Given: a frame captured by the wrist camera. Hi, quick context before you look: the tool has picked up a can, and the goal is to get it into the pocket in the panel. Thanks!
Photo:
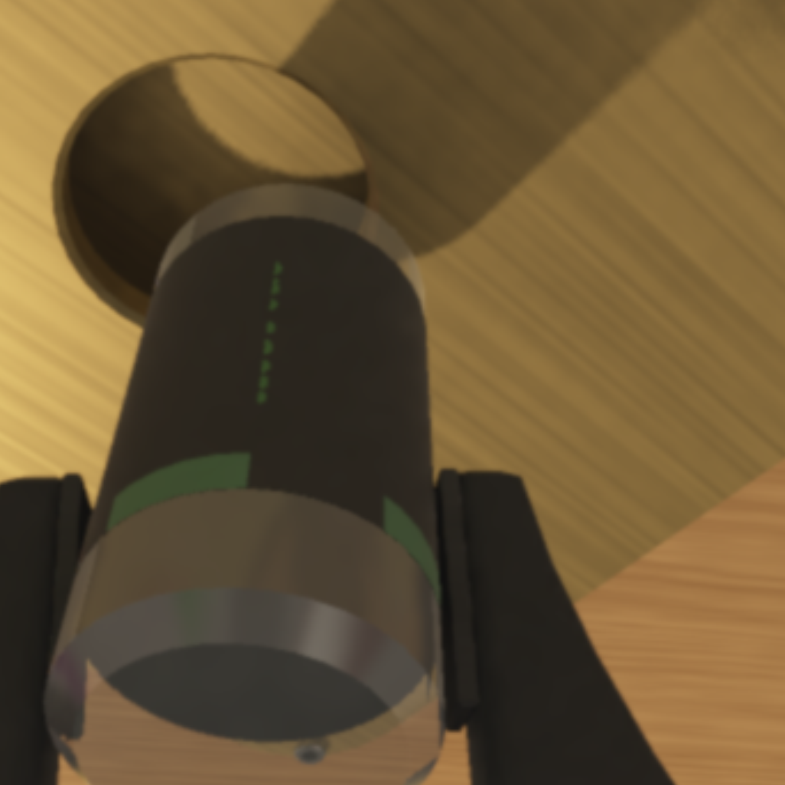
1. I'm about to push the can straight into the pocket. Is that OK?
Not yet. Swing the can's rear end 3° to the right, pivoting on its leading end. Shift the can 7.1 mm to the left and 2.5 mm nearer to the camera. Then slide it straight in.
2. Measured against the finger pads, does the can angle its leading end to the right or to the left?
right
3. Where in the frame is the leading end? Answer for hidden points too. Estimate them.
(291, 293)
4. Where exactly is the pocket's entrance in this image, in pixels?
(216, 212)
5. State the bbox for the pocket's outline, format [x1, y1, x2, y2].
[61, 63, 369, 340]
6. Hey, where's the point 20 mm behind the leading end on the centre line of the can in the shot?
(276, 437)
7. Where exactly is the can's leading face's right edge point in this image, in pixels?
(400, 303)
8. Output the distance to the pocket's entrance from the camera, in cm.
11.3 cm
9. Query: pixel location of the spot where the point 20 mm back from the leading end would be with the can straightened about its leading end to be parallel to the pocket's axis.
(291, 437)
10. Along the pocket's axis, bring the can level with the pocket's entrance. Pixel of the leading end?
(292, 241)
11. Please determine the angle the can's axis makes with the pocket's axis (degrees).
3°
